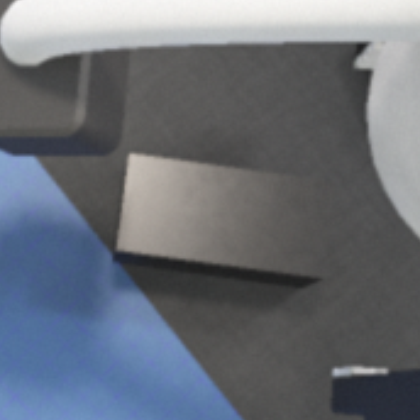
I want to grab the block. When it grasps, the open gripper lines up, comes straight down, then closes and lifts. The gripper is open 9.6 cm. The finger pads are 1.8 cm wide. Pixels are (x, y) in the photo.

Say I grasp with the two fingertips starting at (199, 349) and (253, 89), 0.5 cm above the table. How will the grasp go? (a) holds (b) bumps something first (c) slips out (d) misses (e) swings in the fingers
a
